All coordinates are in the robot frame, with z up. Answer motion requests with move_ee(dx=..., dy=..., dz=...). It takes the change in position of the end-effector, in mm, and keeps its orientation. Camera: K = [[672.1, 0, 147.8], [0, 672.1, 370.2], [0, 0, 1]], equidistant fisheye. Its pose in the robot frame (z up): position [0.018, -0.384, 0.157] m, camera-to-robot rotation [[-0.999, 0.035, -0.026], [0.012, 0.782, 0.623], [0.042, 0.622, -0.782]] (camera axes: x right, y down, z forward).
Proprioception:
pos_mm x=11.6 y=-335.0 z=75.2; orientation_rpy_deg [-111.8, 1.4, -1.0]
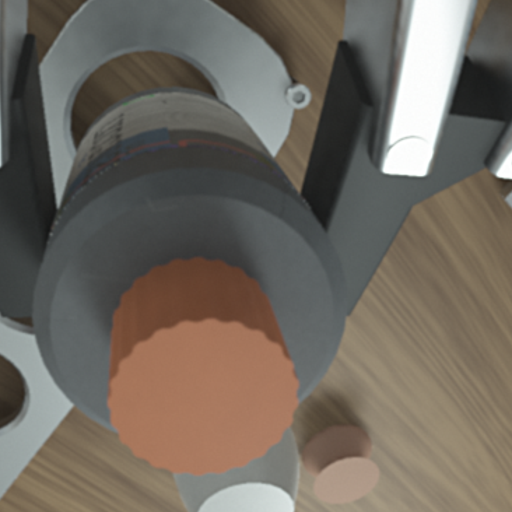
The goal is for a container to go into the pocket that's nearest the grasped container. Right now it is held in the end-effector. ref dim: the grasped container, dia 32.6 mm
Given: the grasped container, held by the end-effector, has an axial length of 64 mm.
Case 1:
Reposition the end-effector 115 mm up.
move_ee(dx=0.0, dy=0.0, dz=115.0)
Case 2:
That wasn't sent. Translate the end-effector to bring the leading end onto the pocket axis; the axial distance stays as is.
move_ee(dx=2.4, dy=2.0, dz=0.0)
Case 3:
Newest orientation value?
[-111.8, 1.4, -1.0]
